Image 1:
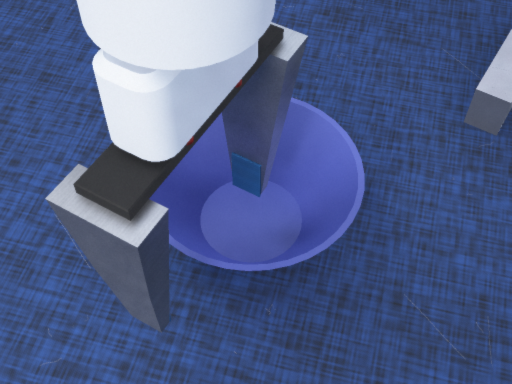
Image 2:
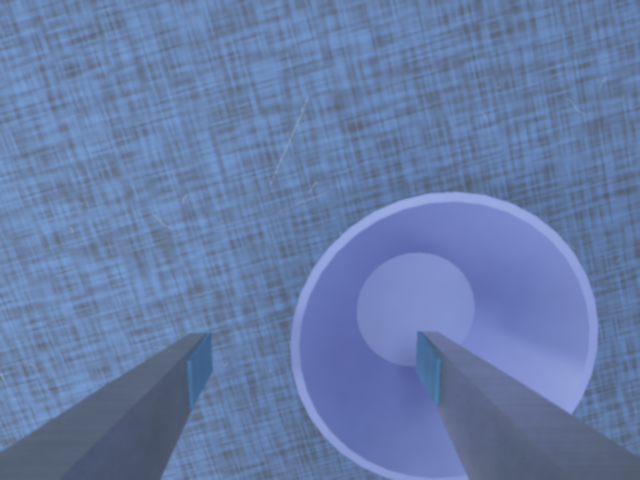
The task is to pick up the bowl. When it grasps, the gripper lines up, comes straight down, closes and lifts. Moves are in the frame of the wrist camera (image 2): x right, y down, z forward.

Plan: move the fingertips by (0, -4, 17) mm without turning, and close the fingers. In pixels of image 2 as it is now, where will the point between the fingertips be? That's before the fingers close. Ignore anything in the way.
(315, 330)

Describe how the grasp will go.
It swings in the fingers, since they grip too far from its center of mass.

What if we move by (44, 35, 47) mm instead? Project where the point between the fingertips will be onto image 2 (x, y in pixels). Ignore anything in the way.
(399, 390)

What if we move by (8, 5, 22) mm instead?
(332, 347)
